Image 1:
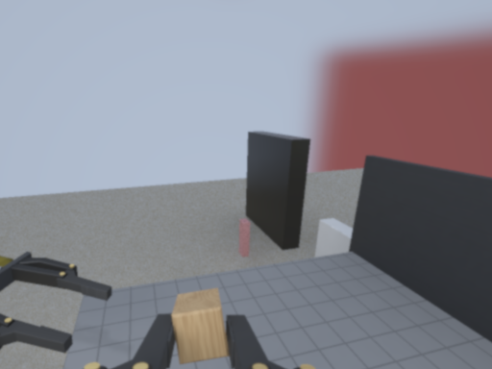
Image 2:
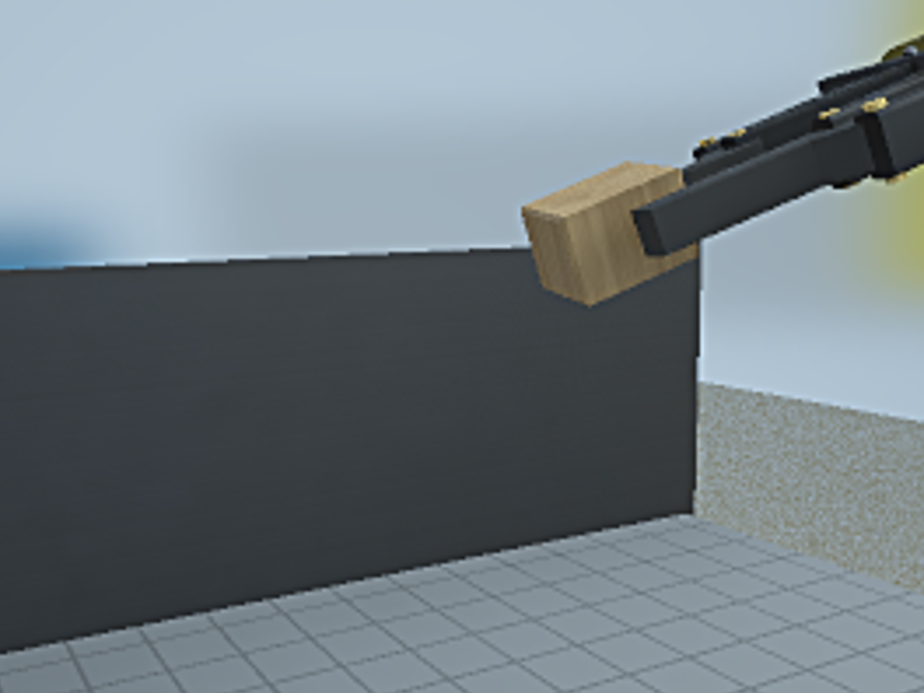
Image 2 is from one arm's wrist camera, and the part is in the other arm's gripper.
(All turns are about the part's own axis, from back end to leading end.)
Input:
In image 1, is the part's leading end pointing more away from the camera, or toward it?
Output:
away
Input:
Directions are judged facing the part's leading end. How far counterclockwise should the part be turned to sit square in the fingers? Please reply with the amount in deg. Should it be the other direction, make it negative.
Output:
+10.1
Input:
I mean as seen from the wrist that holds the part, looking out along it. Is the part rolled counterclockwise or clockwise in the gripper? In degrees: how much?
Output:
10.1° counterclockwise
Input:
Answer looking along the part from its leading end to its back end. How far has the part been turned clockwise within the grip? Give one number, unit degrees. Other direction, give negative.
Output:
+10.1
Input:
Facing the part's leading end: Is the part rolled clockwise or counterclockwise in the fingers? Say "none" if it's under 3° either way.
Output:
clockwise
